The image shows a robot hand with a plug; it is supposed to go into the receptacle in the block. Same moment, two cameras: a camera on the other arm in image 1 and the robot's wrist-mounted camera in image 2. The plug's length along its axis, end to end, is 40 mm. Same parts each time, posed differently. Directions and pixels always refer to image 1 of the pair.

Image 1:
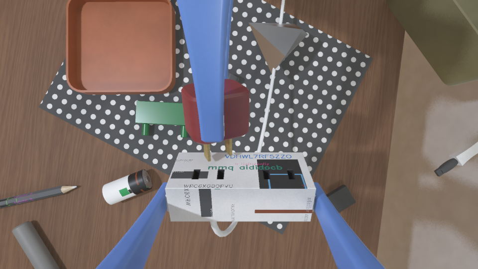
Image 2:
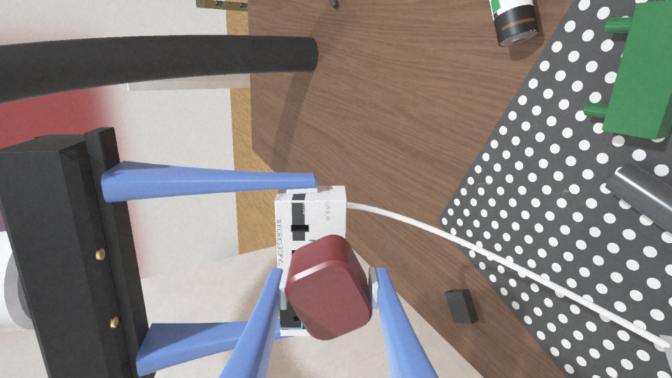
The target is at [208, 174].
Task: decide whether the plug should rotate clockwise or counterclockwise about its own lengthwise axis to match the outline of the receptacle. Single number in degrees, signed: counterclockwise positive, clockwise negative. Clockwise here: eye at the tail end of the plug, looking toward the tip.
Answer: -26
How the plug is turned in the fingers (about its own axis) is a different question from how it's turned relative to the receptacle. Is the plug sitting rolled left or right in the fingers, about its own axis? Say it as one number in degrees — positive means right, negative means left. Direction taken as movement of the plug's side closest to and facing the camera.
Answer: 26
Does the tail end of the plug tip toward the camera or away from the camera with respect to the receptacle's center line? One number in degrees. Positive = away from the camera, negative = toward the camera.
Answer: 0
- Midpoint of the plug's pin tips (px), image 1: [218, 156]
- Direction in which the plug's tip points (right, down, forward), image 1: [0.00, 0.88, 0.47]

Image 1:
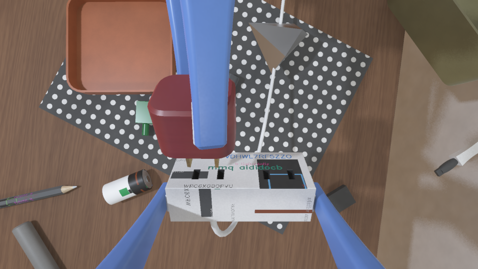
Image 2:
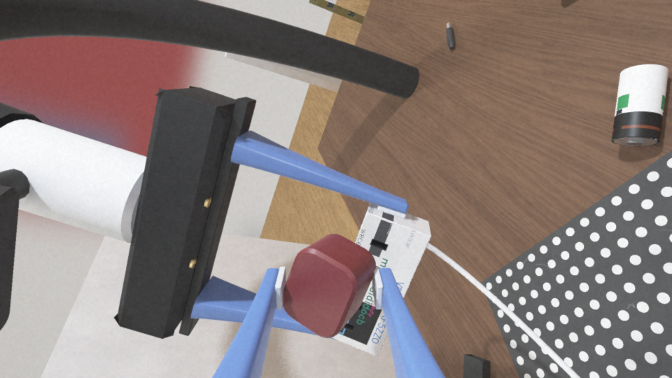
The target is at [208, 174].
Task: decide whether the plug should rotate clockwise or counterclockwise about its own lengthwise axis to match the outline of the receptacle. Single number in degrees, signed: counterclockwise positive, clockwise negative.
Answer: 1
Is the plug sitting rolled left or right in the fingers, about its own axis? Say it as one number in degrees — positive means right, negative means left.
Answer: -21
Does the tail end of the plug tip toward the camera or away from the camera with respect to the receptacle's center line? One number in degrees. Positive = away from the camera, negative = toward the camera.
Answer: -14
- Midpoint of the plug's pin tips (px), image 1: [203, 162]
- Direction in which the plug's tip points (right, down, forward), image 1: [0.00, 0.73, 0.68]

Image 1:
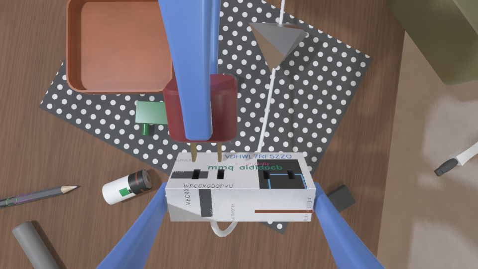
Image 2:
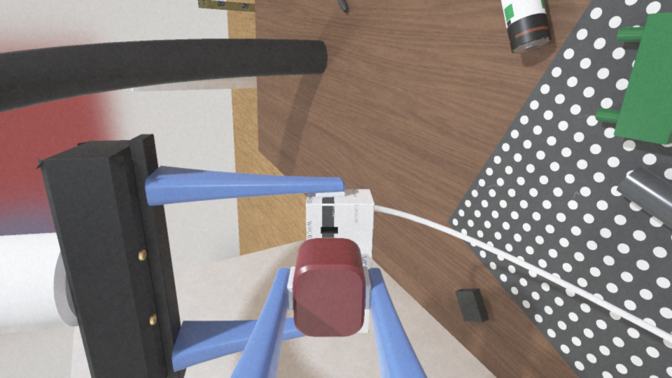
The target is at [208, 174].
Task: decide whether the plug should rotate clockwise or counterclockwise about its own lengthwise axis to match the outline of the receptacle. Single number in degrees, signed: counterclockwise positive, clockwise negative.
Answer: 0
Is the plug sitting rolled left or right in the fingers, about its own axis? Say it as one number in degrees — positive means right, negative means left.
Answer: 0
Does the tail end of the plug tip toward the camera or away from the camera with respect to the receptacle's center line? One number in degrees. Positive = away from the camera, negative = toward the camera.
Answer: 0
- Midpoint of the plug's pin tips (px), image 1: [207, 158]
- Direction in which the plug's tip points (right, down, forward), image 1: [0.00, 0.88, 0.47]
